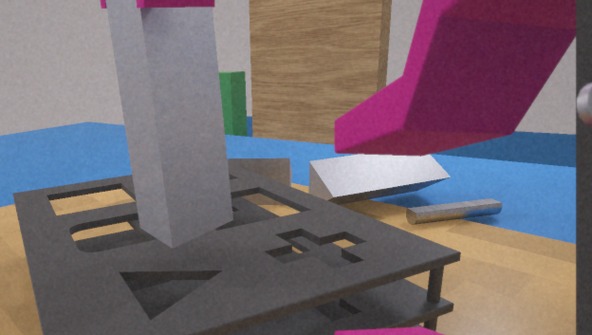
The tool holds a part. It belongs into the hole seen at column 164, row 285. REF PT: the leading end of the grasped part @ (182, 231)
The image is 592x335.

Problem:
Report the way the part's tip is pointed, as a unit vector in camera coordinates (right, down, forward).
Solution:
[0.10, 0.96, 0.25]
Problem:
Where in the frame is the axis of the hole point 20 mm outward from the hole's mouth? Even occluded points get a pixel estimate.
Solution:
(158, 233)
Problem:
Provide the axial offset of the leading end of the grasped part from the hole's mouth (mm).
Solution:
11.3 mm
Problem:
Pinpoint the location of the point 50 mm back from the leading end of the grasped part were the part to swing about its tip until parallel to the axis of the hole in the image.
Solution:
(171, 103)
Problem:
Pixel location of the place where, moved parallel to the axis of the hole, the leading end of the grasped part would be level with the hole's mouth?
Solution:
(184, 256)
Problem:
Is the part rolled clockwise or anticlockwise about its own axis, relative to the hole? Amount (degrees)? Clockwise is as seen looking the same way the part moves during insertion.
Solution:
Anticlockwise, 1 degree
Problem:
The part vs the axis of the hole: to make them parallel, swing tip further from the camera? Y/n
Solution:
Yes
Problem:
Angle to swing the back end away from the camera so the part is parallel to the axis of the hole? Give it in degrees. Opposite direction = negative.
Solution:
-6
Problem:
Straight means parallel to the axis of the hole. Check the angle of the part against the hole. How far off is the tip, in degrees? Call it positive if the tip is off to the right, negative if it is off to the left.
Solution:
+2°
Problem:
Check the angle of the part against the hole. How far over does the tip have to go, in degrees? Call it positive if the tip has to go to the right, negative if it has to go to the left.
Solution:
-2°
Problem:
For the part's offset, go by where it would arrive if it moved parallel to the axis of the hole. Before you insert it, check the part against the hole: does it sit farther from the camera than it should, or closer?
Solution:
Farther
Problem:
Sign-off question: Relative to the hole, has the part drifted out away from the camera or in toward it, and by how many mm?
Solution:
Out away from the camera, 23.8 mm
